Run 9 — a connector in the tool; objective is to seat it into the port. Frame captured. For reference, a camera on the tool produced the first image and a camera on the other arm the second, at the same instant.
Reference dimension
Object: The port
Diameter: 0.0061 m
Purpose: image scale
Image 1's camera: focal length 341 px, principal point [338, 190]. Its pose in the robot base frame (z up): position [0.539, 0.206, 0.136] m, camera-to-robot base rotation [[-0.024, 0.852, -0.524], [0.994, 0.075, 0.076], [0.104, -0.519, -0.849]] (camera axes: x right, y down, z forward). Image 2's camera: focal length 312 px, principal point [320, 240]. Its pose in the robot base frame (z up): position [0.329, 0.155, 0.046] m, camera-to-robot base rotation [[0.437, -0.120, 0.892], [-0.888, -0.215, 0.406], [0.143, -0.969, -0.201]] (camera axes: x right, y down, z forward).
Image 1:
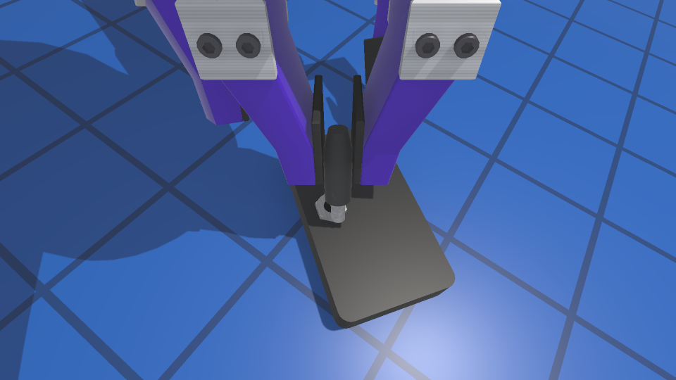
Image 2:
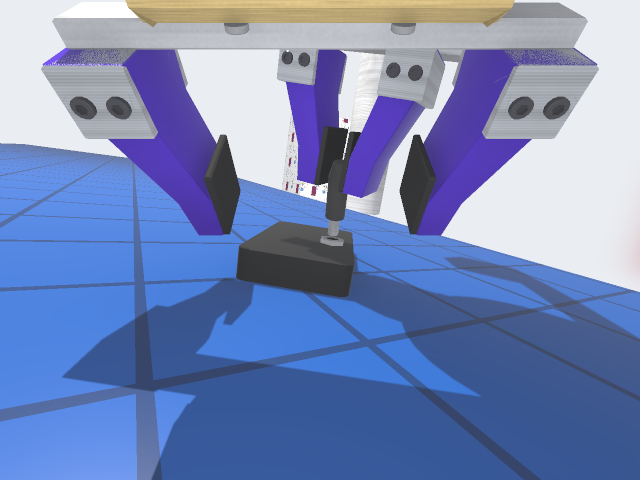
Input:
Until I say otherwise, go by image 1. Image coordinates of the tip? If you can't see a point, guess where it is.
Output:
[337, 219]
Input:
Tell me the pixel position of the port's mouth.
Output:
[331, 205]
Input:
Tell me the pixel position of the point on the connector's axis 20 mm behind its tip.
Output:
[337, 178]
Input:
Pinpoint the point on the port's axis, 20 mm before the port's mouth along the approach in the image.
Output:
[336, 178]
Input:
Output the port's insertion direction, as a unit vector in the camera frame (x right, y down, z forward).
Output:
[-0.10, 0.52, 0.85]
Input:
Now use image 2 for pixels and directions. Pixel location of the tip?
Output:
[332, 234]
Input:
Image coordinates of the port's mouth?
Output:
[332, 238]
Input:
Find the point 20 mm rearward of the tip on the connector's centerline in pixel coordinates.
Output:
[336, 200]
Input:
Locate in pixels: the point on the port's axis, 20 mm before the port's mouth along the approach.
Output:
[338, 199]
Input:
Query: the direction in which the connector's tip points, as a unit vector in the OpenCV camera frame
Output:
[-0.07, 0.83, 0.55]
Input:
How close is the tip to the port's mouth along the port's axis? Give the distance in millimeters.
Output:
0.9 mm
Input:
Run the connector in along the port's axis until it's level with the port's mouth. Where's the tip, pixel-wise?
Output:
[332, 236]
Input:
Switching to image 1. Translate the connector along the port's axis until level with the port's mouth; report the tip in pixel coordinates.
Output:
[337, 220]
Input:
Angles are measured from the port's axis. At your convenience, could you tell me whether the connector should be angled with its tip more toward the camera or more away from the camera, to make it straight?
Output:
Away
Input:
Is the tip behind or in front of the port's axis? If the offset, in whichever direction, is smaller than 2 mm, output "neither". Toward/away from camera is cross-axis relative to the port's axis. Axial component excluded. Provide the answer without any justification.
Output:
in front
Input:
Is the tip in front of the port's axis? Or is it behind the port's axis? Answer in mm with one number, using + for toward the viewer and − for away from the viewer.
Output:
5.9
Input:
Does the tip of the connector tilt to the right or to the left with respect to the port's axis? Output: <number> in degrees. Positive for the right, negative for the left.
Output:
9.1
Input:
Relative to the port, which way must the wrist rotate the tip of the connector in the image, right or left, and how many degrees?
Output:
Left, 9.1 degrees
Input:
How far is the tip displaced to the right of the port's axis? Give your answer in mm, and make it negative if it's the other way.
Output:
3.8
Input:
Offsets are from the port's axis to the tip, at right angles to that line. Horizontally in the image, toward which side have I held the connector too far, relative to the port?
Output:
The right.
